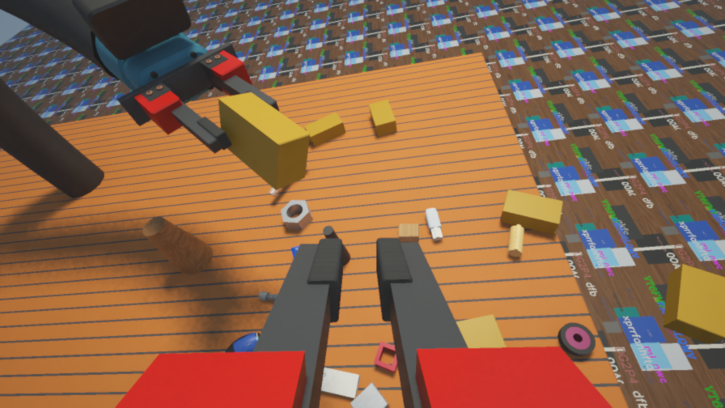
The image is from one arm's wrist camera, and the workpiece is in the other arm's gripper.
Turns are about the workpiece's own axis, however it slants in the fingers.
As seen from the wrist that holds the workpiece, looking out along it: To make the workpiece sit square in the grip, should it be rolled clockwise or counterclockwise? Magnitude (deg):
21 degrees clockwise
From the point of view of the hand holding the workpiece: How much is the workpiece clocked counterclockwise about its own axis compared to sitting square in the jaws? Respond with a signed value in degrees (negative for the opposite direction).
+21
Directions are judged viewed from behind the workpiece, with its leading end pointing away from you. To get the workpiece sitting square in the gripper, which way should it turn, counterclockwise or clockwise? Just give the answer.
Clockwise
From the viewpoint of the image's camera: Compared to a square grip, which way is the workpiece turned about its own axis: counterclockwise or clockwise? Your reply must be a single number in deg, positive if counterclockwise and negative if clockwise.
-21
